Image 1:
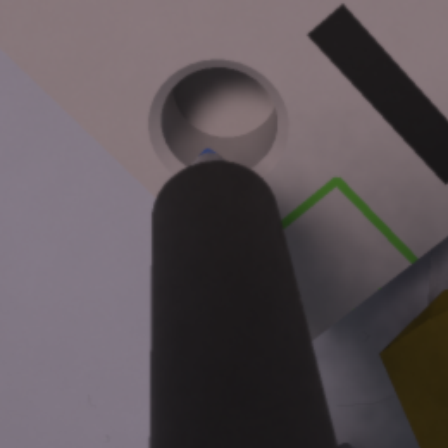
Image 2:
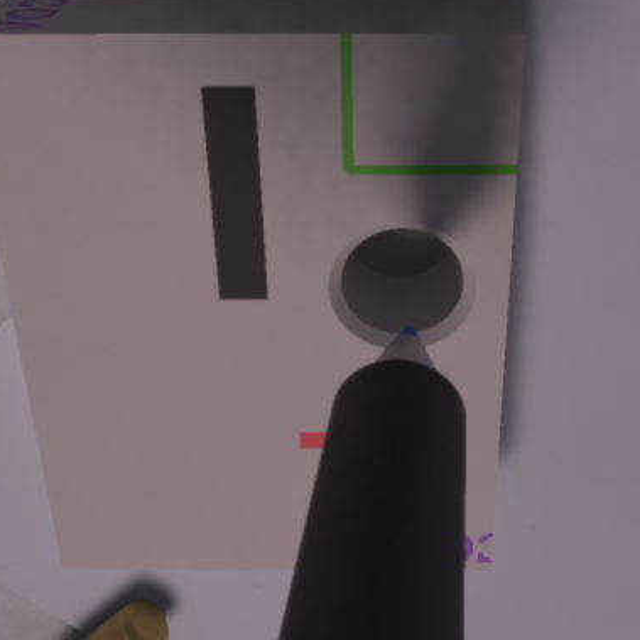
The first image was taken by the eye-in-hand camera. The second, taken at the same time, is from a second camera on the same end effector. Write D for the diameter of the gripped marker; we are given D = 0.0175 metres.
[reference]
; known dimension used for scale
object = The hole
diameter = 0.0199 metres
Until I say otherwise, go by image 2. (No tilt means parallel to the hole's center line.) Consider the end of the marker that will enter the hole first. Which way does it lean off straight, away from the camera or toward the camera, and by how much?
Away from the camera, 5.0°

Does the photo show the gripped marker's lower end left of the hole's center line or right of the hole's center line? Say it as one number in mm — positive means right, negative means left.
0.8

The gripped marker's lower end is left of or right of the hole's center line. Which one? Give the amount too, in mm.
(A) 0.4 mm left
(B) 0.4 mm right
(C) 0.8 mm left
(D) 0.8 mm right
D

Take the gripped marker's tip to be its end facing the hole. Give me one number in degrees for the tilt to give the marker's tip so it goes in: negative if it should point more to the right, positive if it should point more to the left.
+4.4°

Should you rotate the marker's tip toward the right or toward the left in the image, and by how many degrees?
Toward the left, 4.4°

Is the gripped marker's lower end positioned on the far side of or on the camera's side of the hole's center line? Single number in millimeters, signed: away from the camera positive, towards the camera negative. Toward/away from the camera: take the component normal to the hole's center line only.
0.6

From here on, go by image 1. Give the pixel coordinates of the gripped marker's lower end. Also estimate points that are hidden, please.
(207,153)

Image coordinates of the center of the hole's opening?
(218,126)

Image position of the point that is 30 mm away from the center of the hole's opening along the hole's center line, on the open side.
(205,200)

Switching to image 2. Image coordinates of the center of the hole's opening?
(402,288)

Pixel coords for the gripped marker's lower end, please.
(409,331)

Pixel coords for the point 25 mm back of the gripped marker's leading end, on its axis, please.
(398,423)

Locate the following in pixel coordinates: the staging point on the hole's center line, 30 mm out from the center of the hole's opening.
(406,402)

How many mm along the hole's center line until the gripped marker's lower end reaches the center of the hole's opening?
11.7 mm

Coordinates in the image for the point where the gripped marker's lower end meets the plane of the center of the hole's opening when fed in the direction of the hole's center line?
(407,291)

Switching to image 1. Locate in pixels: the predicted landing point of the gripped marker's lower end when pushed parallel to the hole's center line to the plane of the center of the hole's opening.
(212,127)

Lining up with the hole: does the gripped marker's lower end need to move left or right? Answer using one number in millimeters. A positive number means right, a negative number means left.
0.9

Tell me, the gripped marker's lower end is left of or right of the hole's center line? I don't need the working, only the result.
left
